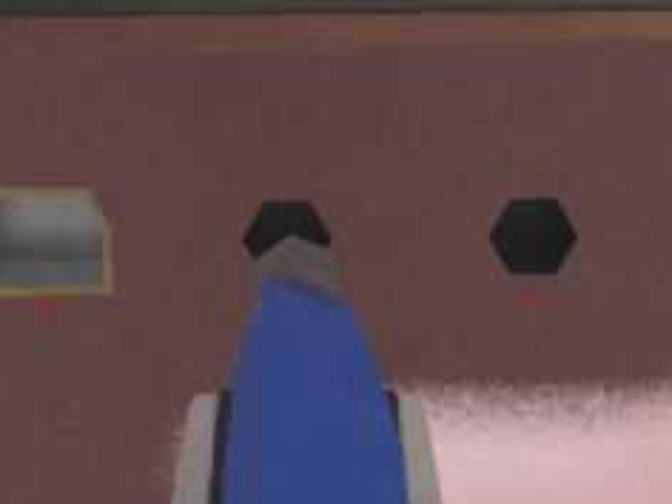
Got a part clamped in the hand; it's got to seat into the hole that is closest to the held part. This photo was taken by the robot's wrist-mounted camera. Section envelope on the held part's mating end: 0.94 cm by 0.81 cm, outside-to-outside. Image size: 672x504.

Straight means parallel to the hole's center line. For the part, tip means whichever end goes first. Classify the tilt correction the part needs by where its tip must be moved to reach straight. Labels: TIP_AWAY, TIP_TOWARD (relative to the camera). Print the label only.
TIP_AWAY
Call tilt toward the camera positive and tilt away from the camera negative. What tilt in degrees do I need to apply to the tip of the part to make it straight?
-2°
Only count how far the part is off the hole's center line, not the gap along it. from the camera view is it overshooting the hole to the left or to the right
to the right
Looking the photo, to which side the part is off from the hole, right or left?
Right
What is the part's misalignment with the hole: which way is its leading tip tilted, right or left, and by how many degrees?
Left, 2 degrees
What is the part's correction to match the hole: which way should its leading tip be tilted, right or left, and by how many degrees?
Right, 2 degrees
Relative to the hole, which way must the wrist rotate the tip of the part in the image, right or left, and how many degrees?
Right, 2 degrees
